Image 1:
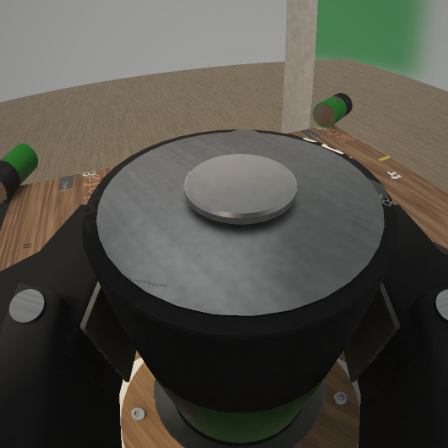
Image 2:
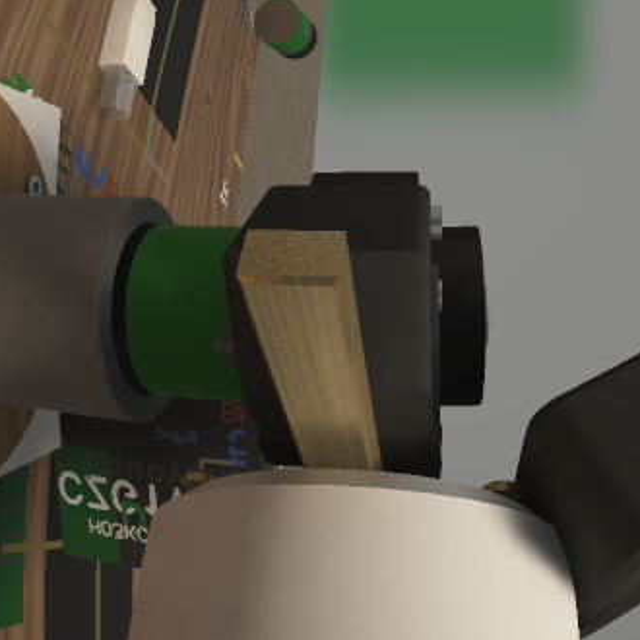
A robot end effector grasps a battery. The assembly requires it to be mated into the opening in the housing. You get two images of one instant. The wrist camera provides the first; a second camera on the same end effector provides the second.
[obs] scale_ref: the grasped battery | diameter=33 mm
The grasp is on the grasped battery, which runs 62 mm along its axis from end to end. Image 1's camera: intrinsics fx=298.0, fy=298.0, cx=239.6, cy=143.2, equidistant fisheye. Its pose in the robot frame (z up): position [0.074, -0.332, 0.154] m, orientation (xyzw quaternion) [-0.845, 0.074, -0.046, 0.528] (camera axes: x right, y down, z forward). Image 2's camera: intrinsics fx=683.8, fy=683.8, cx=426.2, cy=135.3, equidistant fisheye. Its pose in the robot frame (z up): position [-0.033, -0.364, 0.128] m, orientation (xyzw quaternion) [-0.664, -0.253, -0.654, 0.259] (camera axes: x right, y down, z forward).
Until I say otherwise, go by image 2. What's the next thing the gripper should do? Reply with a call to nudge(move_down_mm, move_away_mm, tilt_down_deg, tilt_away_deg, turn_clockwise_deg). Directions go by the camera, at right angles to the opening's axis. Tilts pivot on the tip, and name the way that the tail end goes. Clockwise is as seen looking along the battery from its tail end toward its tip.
nudge(0.1, -0.2, 0, 0, 0)
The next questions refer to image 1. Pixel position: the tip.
(239, 383)
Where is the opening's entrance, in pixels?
(239, 386)
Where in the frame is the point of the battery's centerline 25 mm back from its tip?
(239, 344)
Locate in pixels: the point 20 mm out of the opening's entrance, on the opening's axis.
(238, 359)
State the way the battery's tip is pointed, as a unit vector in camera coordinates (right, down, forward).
[0.00, 0.90, 0.44]
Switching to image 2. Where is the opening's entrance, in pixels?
(150, 309)
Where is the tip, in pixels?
(159, 309)
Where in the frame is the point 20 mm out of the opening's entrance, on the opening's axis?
(247, 314)
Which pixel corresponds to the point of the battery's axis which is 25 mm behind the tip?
(284, 315)
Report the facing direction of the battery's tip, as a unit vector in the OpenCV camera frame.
[-1.00, 0.01, 0.01]
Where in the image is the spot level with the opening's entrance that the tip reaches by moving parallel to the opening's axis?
(150, 309)
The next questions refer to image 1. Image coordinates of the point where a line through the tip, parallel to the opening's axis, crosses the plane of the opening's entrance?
(239, 385)
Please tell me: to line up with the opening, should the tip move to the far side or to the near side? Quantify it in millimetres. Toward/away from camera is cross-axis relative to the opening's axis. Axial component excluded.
0.2 mm to the near side
